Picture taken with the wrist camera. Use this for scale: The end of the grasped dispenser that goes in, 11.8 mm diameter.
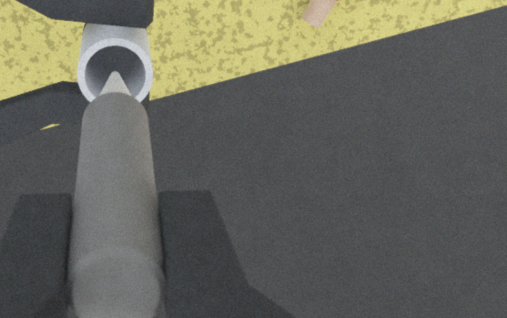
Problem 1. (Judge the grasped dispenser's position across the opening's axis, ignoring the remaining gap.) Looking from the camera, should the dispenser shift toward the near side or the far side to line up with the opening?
Far side
